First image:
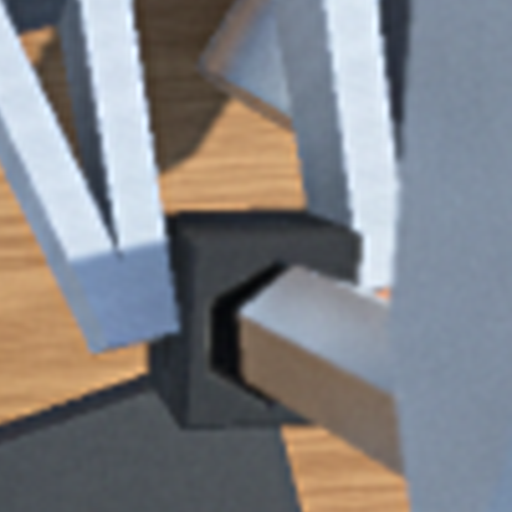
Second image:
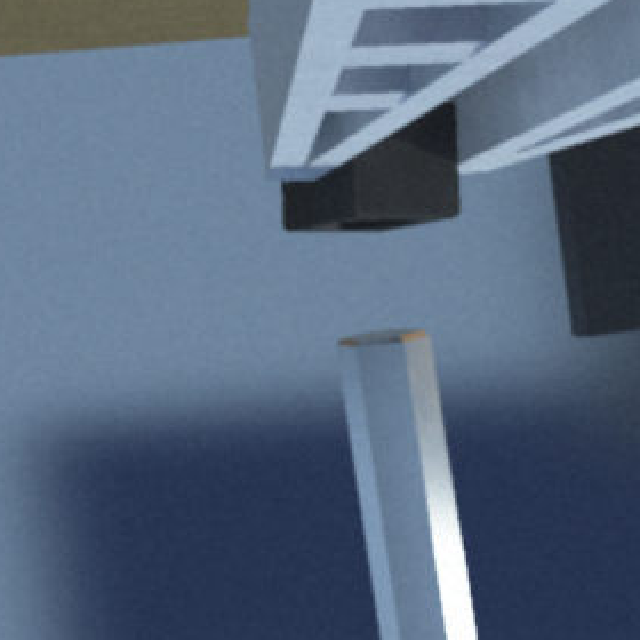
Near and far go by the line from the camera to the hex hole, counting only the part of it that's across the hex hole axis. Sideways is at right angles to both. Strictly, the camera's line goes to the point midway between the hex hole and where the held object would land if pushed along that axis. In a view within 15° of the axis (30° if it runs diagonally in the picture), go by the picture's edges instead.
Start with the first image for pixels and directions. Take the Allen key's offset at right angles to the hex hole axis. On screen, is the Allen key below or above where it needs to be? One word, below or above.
above
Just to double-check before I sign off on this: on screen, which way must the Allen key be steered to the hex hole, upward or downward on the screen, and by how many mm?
Downward, 1.4 mm
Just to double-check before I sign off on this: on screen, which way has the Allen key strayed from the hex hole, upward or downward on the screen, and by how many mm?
Upward, 1.4 mm
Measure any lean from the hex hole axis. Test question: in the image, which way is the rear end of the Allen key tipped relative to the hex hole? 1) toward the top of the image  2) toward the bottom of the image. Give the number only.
2
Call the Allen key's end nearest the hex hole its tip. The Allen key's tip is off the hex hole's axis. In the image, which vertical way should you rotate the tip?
Down
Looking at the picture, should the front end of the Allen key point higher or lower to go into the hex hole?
lower
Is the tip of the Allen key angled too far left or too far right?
Too far left
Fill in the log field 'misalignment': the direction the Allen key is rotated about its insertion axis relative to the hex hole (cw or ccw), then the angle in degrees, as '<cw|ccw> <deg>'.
ccw 9
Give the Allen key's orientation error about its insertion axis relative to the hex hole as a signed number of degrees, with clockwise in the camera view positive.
-9°
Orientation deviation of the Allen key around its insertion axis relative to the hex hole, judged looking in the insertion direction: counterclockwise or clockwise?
counterclockwise
